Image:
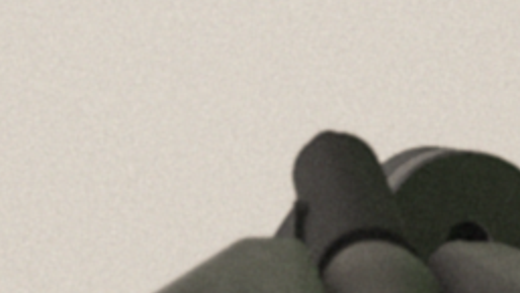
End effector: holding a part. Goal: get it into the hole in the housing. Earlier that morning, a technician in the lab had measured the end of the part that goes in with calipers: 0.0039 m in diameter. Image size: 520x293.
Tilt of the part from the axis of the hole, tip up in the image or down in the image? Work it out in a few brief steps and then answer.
Tip at (328, 148)
30 mm back along its center line: (369, 280)
If it were straight, that would be at (365, 157)
The difference has a component of 124.5 px down in the image
At about 13.75 px/mm, that's 124.5 / 13.75 = 9.1 mm
Its back end leans asin(9.1 / 30) = 18° that way, so its tip points up in the image
Answer: Up
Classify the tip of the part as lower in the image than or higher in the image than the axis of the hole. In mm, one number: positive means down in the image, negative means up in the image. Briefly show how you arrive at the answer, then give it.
Tip at (328, 148), hole at (468, 243)
Gap along the axis ≈ 10.2 mm
Pushed straight in, it lands at (319, 146)
Its miss has a component of 96.6 px up in the image
Scale that way ≈ 10.18 px/mm
Offset = 96.6 / 10.18 = 9.5 mm
Answer: -9.5
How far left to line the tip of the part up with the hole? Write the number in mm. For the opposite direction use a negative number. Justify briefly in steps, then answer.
Tip at (328, 148), hole at (468, 243)
Gap along the axis ≈ 10.2 mm
Pushed straight in, it lands at (319, 146)
Its miss has a component of 147.6 px left
Scale that way ≈ 10.04 px/mm
Offset = 147.6 / 10.04 = 14.7 mm
Answer: -14.7
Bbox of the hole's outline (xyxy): [448, 221, 489, 264]
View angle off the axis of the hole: 11 degrees
